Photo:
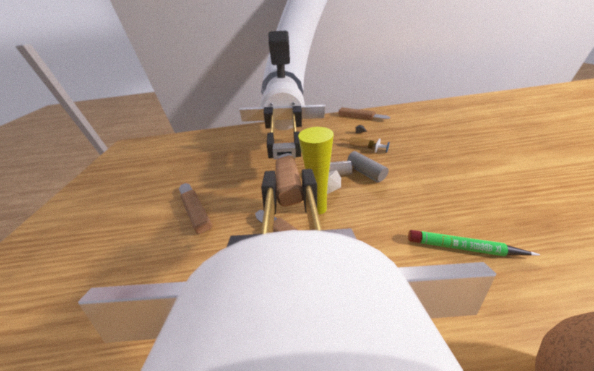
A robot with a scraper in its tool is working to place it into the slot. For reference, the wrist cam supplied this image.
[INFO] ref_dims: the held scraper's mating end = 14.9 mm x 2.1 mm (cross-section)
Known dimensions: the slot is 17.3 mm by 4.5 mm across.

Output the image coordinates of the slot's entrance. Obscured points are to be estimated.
(284,153)
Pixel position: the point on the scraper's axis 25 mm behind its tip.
(285,161)
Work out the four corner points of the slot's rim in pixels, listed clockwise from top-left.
(276,152), (291,151), (291,155), (277,155)
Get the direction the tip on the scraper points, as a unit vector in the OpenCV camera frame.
[-0.09, -0.41, 0.91]
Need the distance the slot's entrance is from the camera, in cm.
25.7 cm
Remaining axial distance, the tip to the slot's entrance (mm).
Can't tell exactly from this far: probably 0 to 25 mm. A closer look would help.
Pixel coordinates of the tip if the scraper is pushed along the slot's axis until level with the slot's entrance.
(284,151)
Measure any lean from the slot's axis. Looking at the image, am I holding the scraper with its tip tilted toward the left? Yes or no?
Yes
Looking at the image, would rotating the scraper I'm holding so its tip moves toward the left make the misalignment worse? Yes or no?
Yes
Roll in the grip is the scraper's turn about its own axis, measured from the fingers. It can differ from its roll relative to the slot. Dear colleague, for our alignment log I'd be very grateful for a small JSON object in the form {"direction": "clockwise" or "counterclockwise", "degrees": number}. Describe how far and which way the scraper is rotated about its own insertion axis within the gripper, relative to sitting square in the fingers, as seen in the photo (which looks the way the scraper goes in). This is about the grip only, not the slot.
{"direction": "counterclockwise", "degrees": 13}
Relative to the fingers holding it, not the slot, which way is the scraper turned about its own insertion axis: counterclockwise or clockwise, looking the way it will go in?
Counterclockwise
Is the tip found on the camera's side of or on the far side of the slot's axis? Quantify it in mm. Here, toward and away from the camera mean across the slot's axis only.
camera's side, 2.6 mm
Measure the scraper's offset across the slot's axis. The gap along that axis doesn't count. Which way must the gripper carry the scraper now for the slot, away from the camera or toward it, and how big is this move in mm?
Away from the camera, 2.6 mm.
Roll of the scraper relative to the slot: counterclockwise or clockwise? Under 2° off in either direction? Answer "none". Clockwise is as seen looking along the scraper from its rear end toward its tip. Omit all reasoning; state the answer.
counterclockwise
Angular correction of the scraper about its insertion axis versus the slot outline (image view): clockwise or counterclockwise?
clockwise
